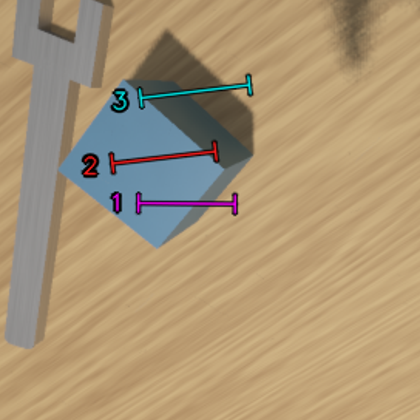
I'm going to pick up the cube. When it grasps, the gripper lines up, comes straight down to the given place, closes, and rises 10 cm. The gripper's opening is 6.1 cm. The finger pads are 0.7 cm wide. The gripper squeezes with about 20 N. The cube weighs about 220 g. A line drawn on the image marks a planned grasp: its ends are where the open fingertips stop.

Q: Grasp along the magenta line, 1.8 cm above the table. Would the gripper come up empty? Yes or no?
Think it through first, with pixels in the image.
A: Open fingertips: [138, 203] and [235, 203]
Way in: clear.
The fingers overlap it by 4.4 cm from their tips.
They meet a corner or a slope.
That's too steep for friction to hold.
Answer: Yes
